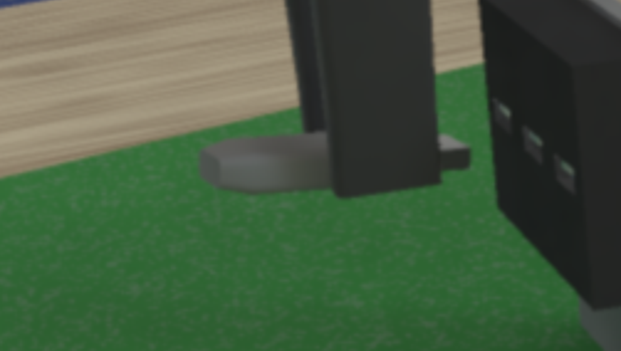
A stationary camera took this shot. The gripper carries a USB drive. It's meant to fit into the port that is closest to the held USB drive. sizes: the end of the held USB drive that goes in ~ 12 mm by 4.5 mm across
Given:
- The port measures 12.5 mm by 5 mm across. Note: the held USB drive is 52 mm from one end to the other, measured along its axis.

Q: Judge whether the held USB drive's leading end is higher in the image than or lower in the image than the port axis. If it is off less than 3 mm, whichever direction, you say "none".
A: none
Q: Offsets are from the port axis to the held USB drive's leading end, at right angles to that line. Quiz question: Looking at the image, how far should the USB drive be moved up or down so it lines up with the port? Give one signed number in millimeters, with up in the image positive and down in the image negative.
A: -0.8 mm
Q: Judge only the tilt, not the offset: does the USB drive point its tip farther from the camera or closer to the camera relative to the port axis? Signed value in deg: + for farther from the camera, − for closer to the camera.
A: 14
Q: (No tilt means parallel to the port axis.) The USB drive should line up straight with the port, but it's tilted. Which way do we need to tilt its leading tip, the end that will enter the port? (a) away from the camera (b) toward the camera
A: b
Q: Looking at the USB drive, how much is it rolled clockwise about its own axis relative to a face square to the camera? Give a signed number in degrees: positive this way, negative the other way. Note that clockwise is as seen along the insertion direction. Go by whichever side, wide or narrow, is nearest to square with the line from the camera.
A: 15
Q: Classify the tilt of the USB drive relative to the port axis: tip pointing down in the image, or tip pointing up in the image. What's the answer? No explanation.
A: down
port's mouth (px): (532, 144)
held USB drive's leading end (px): (457, 151)
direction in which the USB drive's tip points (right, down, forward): [0.94, -0.05, 0.34]
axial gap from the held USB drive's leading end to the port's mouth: 13.6 mm
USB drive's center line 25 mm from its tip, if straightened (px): (332, 170)
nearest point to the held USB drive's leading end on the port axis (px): (464, 154)
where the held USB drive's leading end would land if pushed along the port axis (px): (525, 141)
